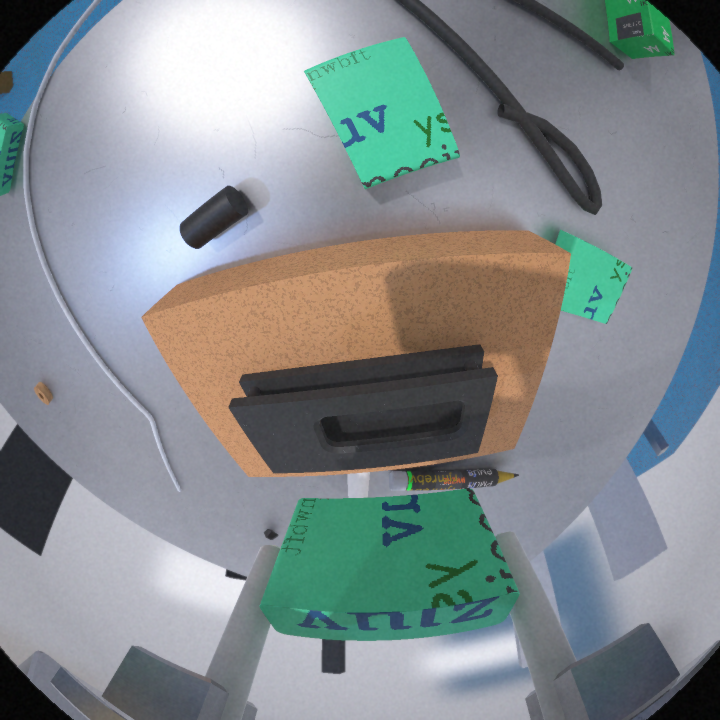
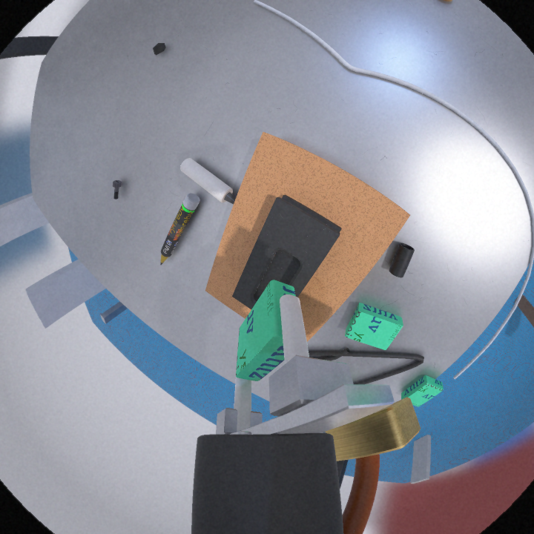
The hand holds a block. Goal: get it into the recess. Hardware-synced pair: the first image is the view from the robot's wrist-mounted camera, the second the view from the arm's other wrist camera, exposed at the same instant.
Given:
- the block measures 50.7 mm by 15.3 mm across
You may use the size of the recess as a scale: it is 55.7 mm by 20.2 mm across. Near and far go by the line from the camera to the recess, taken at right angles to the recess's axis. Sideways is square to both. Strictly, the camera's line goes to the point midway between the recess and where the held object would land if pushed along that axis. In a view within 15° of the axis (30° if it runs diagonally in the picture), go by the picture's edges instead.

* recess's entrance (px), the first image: (394, 430)
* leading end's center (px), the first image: (386, 515)
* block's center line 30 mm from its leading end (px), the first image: (389, 603)
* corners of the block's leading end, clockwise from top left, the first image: (296, 497), (475, 486), (469, 524), (305, 533)
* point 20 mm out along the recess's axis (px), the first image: (399, 476)
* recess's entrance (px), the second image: (273, 283)
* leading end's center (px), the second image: (264, 310)
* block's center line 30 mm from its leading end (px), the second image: (264, 352)
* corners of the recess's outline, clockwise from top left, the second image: (277, 247), (302, 263), (270, 312), (250, 299)
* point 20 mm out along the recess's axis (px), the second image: (263, 296)
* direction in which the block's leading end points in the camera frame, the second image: [-0.02, -0.60, 0.80]
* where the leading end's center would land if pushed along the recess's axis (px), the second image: (283, 283)
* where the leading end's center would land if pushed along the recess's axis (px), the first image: (379, 421)

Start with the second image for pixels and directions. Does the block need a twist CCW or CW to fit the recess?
It needs a 3° twist CCW.

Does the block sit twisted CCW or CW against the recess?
It sits twisted 3° CW.

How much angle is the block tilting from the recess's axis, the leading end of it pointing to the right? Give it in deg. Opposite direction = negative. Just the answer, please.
-26

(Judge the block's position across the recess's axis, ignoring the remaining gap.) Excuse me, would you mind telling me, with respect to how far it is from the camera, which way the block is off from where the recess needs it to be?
Too near the camera

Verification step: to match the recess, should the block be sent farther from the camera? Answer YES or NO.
YES

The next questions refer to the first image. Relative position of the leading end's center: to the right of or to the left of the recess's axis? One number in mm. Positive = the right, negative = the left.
-5.0
